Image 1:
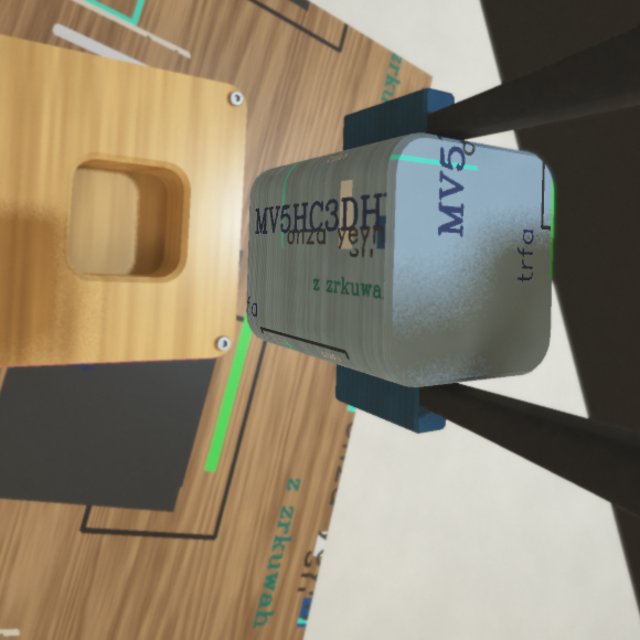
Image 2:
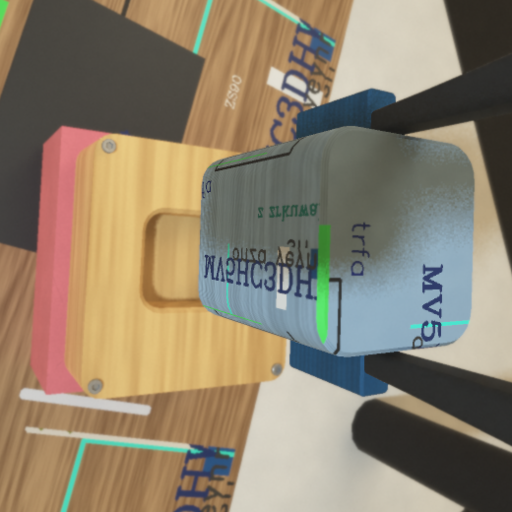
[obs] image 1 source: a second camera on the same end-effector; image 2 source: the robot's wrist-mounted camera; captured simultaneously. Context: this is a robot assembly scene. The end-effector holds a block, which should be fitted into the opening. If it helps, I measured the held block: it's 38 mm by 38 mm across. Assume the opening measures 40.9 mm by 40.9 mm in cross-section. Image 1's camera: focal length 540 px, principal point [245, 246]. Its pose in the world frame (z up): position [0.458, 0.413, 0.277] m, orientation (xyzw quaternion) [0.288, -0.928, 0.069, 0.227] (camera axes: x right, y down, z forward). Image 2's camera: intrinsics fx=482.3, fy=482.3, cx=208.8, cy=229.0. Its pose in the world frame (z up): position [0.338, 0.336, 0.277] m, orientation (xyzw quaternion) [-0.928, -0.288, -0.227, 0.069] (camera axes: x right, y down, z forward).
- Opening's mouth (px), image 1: [130, 219]
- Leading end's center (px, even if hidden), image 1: [319, 256]
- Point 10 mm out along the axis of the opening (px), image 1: [138, 218]
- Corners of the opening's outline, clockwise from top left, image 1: [74, 154], [187, 169], [181, 278], [67, 274]
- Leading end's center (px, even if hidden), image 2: [265, 238]
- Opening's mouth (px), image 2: [189, 261]
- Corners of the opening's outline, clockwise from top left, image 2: [148, 210], [232, 217], [228, 307], [142, 309]
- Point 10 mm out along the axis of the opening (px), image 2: [200, 262]
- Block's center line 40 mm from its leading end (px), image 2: [389, 242]
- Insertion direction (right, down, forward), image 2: [-0.46, 0.00, 0.89]
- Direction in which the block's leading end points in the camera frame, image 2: [-0.46, 0.00, 0.89]
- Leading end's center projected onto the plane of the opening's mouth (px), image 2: [146, 234]
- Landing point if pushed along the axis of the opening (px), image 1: [183, 252]

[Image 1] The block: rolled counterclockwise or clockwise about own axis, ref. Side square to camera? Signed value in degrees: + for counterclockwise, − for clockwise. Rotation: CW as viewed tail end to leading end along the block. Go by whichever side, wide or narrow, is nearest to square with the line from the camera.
0

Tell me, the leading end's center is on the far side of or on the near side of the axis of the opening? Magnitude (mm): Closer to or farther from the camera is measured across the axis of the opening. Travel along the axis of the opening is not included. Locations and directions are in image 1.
Far side, 19.3 mm

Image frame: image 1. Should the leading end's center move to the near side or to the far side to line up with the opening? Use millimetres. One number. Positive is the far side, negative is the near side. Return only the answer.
-19.3

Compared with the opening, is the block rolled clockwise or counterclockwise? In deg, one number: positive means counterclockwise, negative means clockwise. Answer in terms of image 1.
1

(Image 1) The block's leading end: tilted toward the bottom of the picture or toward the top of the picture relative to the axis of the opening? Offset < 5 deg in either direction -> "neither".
neither
